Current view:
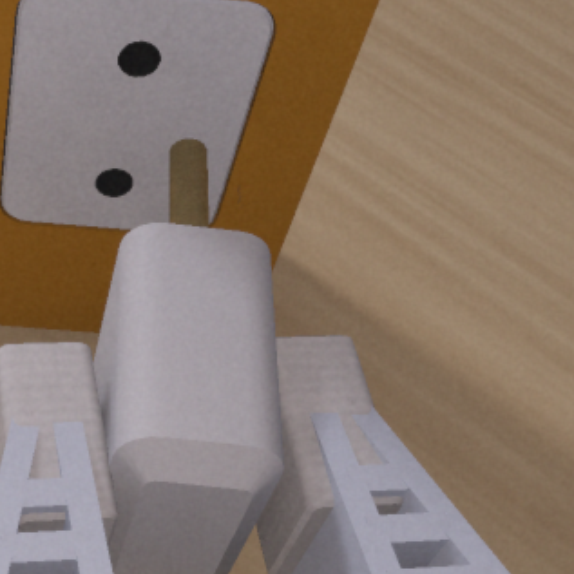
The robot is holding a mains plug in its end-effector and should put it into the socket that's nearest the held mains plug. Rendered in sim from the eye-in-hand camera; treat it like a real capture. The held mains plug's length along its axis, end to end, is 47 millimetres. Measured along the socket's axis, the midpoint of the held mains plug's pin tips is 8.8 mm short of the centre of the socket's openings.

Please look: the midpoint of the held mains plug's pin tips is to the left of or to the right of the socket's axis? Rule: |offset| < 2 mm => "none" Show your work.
Tip at [171, 209], socket at [126, 124]
Gap along the axis ≈ 8.8 mm
Pushed straight in, it lands at [168, 159]
Its miss has a component of 41.0 px to the right
Scale that way ≈ 8.14 px/mm
Offset = 41.0 / 8.14 = 5.0 mm
So: right

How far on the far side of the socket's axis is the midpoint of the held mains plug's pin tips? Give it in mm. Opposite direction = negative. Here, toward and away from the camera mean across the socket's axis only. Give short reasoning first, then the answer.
Tip at [171, 209], socket at [126, 124]
Gap along the axis ≈ 8.8 mm
Pushed straight in, it lands at [168, 159]
Its miss has a component of 38.1 px further from the camera
Scale that way ≈ 6.29 px/mm
Offset = 38.1 / 6.29 = 6.1 mm
So: 6.1

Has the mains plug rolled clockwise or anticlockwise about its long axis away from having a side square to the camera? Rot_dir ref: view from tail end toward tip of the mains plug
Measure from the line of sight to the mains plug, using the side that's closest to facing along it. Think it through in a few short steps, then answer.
Across its tip, its midline runs from [154, 207] to [188, 211]
Square to the camera, that would run from [154, 210] to [189, 209]
So it's rolled about 11° clockwise
So: clockwise

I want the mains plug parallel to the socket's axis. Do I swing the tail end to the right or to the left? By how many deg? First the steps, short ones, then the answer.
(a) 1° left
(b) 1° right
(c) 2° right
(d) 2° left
Tip at [171, 209]
30 mm back along its center line: [172, 412]
If it were straight, that would be at [184, 411]
The difference has a component of 12.3 px to the left
At about 9.42 px/mm, that's 12.3 / 9.42 = 1.3 mm
Its tail end leans asin(1.3 / 30) = 2° that way, so its tip points to the right
So: c
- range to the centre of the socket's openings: 14.3 cm
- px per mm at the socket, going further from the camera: 6.5
